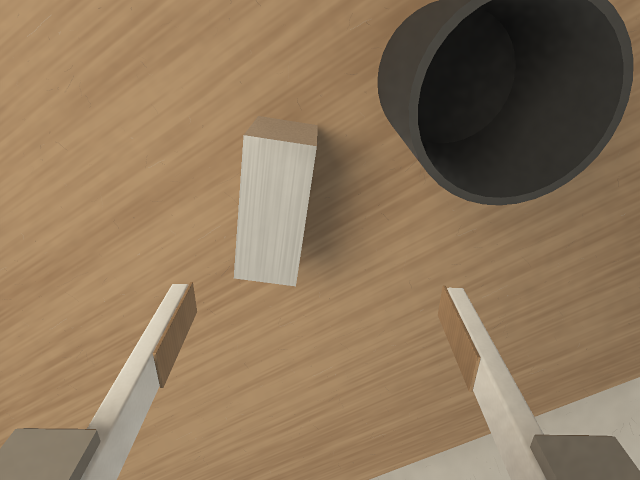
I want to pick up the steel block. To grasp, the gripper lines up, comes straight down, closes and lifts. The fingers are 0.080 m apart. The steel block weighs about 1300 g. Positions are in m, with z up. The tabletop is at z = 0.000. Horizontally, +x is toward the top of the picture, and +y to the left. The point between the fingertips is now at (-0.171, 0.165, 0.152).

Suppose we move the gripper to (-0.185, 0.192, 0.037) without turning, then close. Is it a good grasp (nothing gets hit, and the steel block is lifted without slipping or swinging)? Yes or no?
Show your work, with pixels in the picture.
Open fingertips: (206, 204) and (341, 206)
Their height above the table: 0.037 m
Way in: clear.
The fingers overlap it by 0.017 m from their tips.
Width at the pads: 0.038 m
Once gripped, the pads press on it about 5° from head-on.
Weight: about 1300 g
Center of mass: (276, 199), 0.001 m horizontally from the middle of where it's gripped
The pads can hold that.
Answer: Yes

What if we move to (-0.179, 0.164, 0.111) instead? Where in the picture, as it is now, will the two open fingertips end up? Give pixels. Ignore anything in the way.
(225, 257) and (414, 260)

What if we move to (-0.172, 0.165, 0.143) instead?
(203, 284) and (434, 288)

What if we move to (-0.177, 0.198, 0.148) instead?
(104, 304) and (338, 307)

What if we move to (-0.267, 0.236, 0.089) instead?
(122, 374) and (263, 376)

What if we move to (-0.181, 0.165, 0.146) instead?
(203, 310) and (432, 313)

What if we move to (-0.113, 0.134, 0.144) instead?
(284, 107) and (568, 112)

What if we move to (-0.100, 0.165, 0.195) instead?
(57, 75) and (570, 83)

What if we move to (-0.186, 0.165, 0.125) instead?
(218, 288) and (417, 290)
